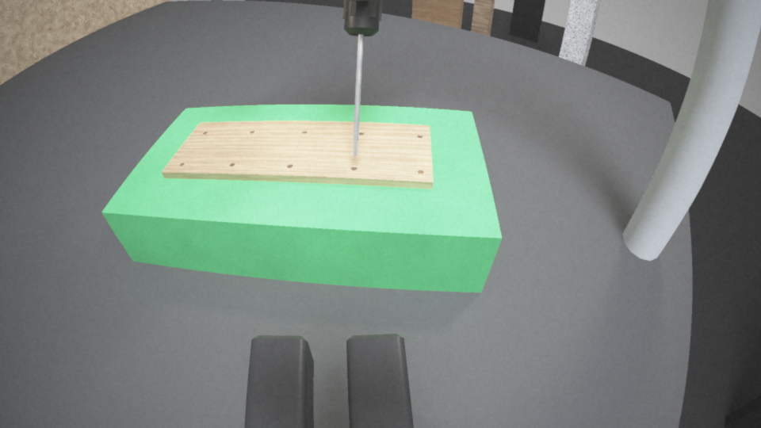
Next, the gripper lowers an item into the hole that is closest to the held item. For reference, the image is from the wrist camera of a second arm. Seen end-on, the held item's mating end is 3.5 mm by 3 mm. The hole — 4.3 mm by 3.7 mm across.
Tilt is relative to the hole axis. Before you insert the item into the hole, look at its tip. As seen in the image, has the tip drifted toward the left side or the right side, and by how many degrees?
The left side, 5 degrees
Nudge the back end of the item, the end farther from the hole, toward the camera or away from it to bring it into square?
Toward the camera
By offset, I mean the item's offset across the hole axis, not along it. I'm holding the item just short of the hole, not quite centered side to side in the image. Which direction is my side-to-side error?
Rightward.
